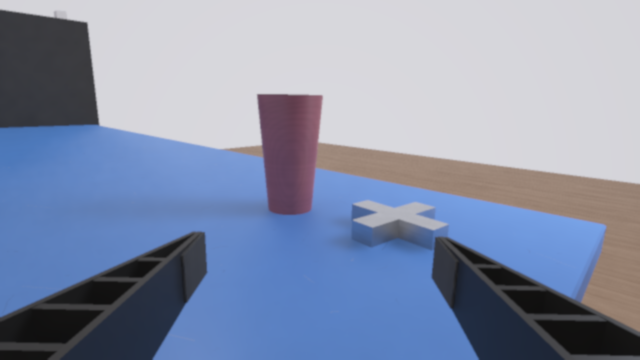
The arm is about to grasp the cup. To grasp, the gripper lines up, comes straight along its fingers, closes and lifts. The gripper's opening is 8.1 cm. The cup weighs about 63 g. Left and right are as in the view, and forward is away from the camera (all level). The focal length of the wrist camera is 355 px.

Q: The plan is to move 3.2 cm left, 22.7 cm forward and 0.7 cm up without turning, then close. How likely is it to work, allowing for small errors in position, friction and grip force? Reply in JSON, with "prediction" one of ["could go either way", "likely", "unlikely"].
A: {"prediction": "likely"}

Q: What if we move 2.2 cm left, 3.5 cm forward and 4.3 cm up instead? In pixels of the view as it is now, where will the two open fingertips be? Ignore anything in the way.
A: (175, 124) and (365, 128)

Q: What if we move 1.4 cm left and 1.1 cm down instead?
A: (169, 280) and (391, 284)

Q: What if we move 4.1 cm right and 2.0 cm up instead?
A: (321, 200) and (556, 205)

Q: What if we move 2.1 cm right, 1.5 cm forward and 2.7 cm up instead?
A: (270, 172) and (483, 176)
